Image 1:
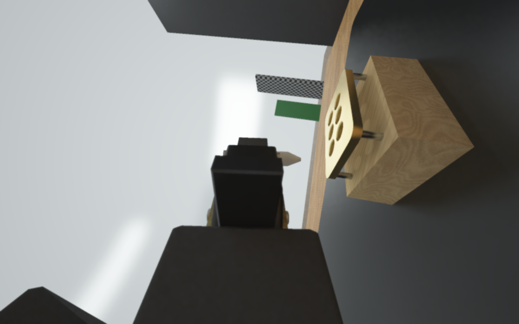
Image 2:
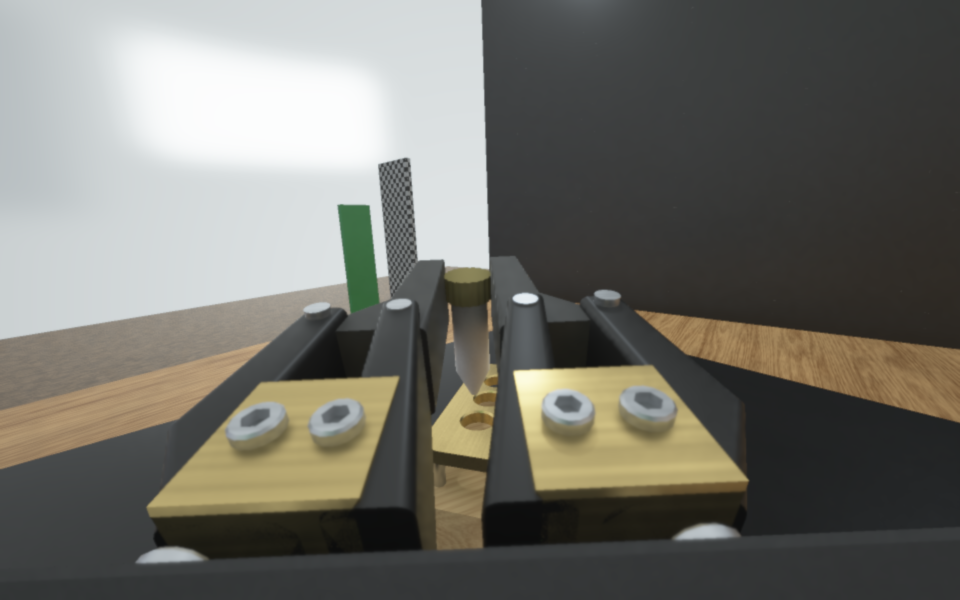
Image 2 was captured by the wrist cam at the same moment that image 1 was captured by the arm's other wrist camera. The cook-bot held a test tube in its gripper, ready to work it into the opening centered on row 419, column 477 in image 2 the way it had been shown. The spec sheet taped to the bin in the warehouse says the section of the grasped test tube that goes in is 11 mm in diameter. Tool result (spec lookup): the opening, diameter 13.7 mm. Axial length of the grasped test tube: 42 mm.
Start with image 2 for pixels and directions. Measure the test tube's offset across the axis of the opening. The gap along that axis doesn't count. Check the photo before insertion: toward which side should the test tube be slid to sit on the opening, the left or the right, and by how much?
The right, 0.9 mm
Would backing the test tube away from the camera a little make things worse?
No
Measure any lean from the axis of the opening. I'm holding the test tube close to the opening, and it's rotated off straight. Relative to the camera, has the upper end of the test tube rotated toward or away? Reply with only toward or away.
toward
